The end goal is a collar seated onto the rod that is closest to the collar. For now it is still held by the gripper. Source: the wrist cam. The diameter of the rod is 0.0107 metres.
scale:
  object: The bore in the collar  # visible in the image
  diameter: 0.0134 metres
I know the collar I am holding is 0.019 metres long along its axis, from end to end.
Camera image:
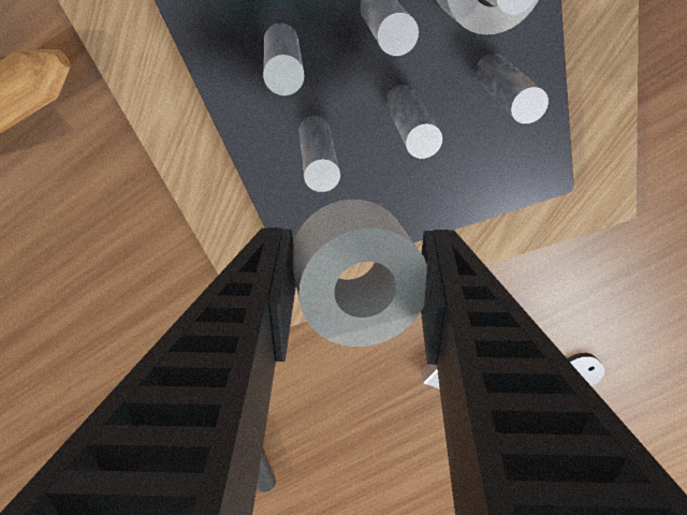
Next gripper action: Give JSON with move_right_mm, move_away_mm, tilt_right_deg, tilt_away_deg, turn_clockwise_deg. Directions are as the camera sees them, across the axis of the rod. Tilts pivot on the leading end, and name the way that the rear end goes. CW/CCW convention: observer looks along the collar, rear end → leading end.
{"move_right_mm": -3.2, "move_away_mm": -1.8, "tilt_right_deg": -5, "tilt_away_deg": 10, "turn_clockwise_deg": 0}
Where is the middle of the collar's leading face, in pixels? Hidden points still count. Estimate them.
[349, 254]
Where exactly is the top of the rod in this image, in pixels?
[322, 175]
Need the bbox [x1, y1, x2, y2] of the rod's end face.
[304, 159, 340, 191]
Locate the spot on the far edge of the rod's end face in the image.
[325, 191]
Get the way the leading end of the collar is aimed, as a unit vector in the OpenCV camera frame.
[-0.17, -0.41, 0.90]
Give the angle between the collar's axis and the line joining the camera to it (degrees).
26
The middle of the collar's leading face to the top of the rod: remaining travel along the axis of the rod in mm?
39.1 mm
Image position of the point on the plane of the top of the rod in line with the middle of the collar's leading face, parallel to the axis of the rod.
[334, 179]
